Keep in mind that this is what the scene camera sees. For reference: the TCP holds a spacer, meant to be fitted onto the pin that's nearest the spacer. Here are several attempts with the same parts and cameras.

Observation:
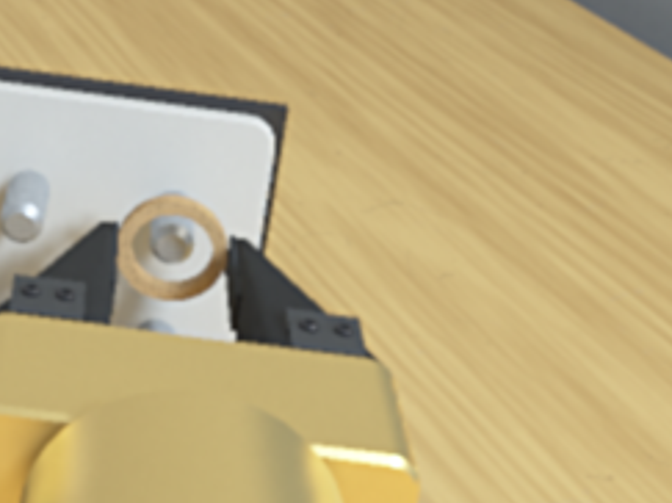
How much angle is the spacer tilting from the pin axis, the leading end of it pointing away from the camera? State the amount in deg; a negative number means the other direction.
-0.1
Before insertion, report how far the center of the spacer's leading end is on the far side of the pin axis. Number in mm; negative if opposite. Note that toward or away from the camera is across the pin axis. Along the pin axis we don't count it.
-4.6

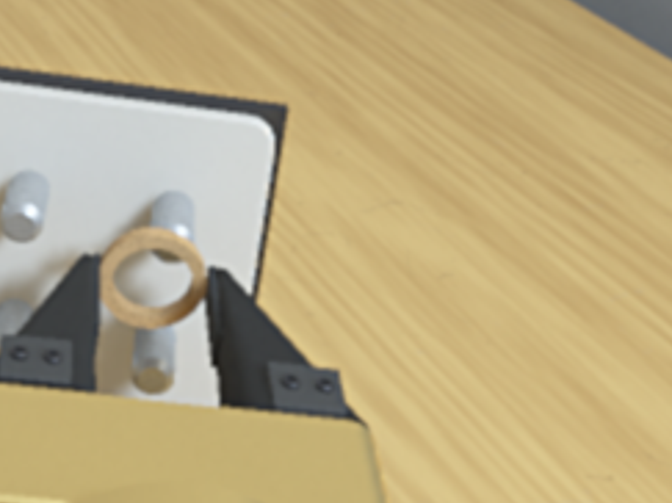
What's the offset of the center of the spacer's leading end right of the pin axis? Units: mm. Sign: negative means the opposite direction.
-5.0
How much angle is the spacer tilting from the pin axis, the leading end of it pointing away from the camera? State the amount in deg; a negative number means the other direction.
-4.9
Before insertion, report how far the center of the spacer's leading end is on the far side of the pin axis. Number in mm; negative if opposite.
6.9

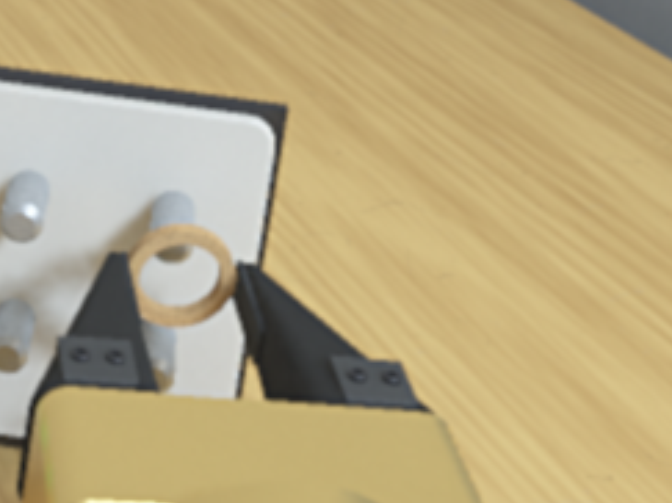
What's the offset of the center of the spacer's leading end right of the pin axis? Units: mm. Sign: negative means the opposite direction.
2.0
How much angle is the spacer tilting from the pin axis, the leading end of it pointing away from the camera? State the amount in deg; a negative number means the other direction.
-4.4
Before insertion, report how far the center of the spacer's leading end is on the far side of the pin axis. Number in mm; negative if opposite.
-0.4

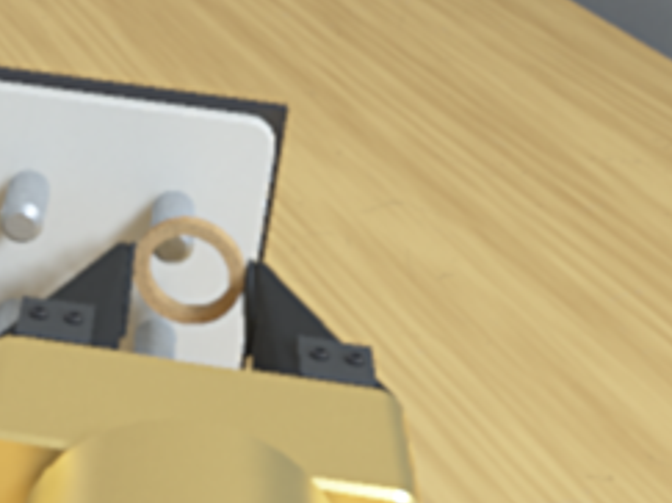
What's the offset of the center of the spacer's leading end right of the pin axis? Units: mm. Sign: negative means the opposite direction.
5.4
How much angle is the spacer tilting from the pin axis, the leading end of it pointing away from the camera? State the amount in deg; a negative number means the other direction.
1.6
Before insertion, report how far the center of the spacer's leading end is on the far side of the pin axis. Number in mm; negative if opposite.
-1.4

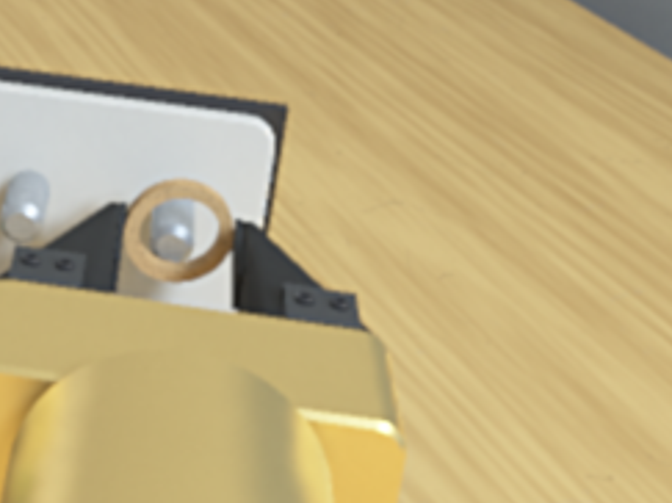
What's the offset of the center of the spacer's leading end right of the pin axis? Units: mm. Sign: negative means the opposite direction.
1.4
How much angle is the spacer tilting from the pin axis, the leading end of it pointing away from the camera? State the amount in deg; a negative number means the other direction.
-2.5
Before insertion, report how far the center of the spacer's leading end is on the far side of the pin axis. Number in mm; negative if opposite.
-7.6

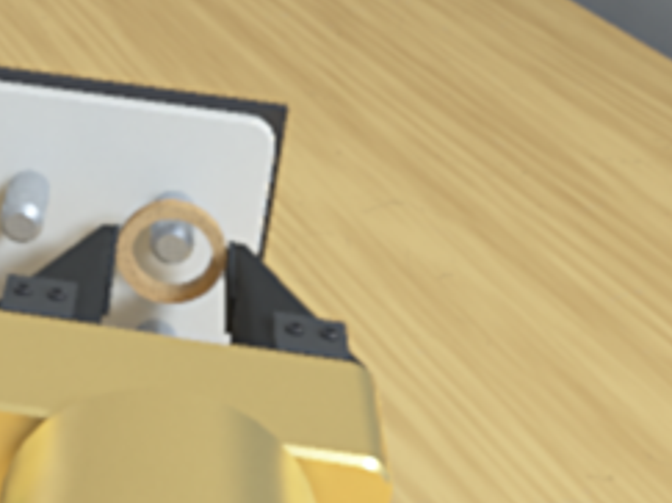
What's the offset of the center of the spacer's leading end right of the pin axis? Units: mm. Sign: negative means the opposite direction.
0.0
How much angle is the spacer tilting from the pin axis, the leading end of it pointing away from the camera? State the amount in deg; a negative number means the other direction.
0.0
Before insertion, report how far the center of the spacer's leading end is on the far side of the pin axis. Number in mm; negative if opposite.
0.0

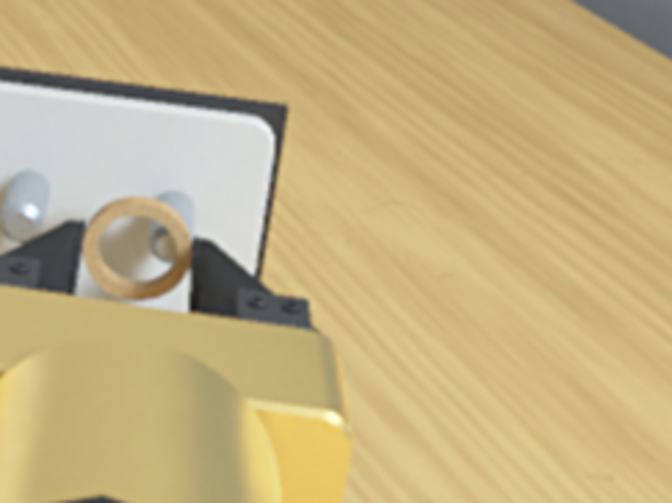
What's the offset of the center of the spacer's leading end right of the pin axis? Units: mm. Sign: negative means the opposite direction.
-9.4
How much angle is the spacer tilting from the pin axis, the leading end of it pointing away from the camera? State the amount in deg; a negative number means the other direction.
0.3
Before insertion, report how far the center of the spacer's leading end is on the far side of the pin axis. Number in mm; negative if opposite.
-0.1

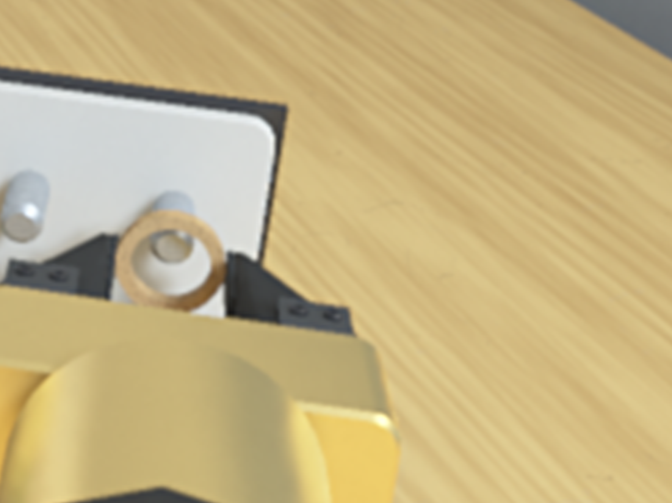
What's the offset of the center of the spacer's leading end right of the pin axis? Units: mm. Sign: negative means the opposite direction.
-0.1
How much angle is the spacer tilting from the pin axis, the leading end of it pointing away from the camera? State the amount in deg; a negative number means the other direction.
0.0
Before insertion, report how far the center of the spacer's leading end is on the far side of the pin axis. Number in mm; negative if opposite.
1.8
